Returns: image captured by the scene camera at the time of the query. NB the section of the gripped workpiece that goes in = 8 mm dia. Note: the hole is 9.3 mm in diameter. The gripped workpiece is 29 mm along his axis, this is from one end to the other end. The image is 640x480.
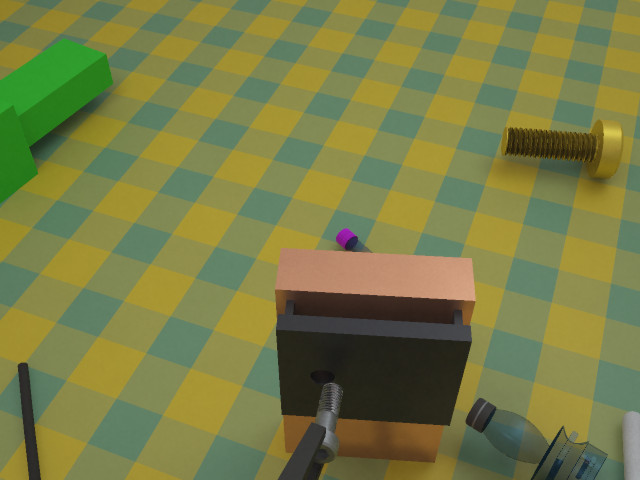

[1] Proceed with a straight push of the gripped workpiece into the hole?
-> No. Swing the gripped workpiece's tail end 6° right and 9° away from the camera, pivoting on its tip. Shift the gripped workpiece 4.2 mm left. Then slide it straight in.
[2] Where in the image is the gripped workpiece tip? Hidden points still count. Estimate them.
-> x=333, y=389
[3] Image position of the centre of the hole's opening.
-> x=322, y=377
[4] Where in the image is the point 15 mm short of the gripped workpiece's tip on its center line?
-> x=326, y=420
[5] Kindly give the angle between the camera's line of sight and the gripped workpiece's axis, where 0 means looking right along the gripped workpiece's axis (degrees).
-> 49
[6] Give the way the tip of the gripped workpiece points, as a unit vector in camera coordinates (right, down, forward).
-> [0.18, -0.61, 0.77]
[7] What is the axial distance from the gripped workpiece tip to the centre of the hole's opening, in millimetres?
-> 4.9
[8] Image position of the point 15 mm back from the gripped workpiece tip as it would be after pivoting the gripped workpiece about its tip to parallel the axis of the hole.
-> x=330, y=425
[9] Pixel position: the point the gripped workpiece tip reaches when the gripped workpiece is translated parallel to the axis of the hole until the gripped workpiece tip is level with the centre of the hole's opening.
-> x=333, y=378
